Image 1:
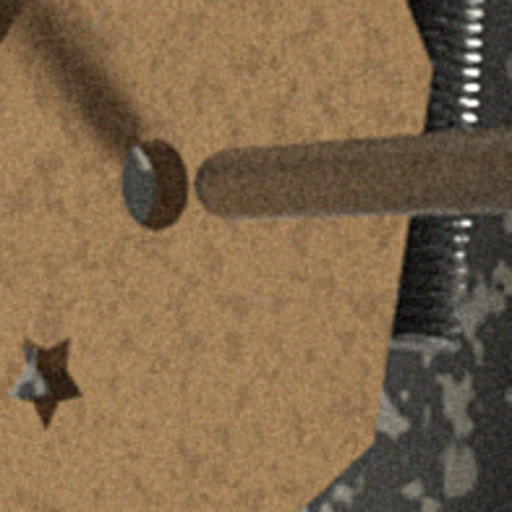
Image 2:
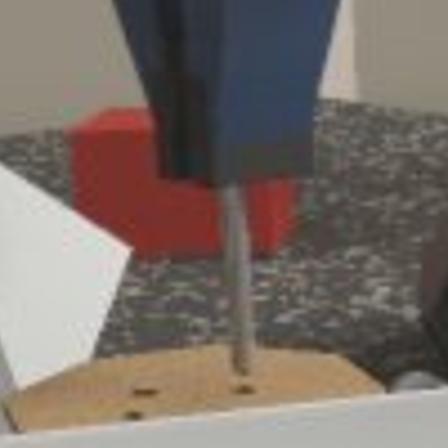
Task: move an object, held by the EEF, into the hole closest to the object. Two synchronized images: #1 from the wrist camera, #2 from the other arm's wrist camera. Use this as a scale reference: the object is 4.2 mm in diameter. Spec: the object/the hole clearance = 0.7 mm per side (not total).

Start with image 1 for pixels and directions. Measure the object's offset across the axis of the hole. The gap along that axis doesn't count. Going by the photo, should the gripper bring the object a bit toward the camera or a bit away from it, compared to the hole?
A bit toward the camera, 0.8 mm.

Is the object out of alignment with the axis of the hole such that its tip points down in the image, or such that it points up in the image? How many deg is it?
0°

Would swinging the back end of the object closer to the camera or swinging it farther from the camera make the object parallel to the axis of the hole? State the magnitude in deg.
0°

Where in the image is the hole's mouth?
[155, 184]

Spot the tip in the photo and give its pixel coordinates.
[203, 186]

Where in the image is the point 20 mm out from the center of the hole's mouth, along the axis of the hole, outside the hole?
[490, 164]

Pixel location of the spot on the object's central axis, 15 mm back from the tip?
[455, 172]

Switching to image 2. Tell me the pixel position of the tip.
[244, 374]

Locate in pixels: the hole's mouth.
[240, 390]

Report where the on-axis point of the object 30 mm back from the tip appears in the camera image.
[232, 201]

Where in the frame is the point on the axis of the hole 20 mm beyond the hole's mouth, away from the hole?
[232, 276]

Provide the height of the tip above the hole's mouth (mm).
2.7 mm

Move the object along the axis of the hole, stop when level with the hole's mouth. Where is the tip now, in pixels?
[245, 390]

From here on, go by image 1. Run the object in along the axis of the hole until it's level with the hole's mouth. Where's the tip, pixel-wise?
[165, 188]

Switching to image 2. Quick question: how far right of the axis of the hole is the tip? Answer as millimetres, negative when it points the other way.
0.8
